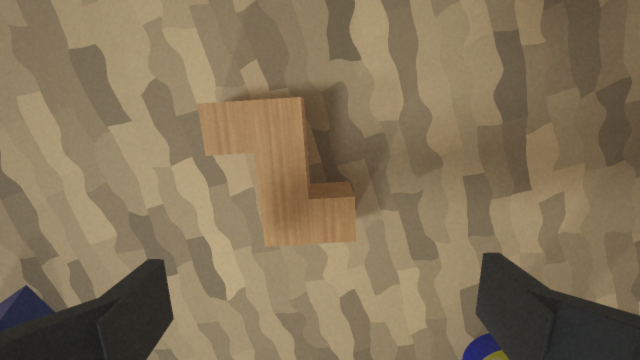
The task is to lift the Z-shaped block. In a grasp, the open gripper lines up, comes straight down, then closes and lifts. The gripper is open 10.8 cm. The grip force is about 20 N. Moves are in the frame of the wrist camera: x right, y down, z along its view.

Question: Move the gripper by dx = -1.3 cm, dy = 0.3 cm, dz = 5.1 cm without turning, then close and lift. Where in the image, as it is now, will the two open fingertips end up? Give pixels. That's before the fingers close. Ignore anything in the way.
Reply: (195, 258) and (401, 254)

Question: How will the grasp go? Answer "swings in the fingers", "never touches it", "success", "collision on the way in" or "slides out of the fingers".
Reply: never touches it
